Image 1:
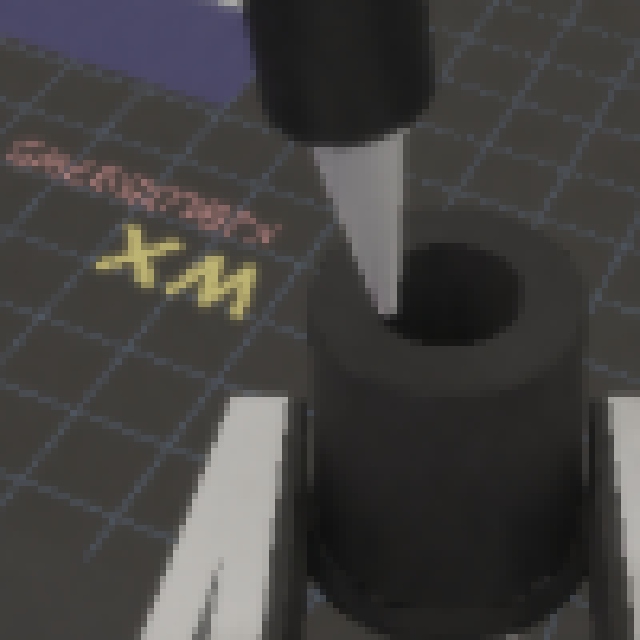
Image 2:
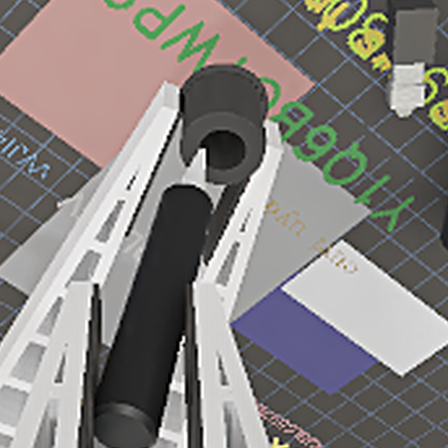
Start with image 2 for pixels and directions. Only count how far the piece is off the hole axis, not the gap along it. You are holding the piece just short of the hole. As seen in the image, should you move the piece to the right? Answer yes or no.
Yes

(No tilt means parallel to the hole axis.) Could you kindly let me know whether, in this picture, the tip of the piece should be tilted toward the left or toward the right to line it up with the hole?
The tip should be tilted toward the left.

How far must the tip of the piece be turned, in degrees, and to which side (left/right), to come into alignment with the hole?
8 degrees, left

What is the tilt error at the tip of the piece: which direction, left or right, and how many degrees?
Right, 8°

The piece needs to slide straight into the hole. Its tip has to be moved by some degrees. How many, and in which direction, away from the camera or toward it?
3 degrees, away from the camera.

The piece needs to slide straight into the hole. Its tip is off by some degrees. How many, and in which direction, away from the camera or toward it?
3 degrees, toward the camera.

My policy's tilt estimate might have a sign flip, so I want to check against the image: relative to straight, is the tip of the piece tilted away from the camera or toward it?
The tip is tilted toward the camera.
